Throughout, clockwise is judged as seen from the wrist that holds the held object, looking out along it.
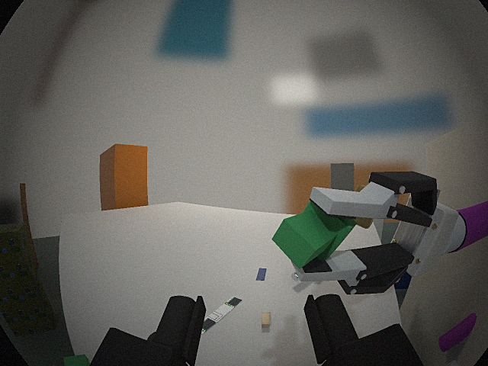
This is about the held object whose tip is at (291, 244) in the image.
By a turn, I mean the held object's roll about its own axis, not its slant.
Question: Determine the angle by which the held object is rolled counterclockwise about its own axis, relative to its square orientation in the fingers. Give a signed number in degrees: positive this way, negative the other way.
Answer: 16
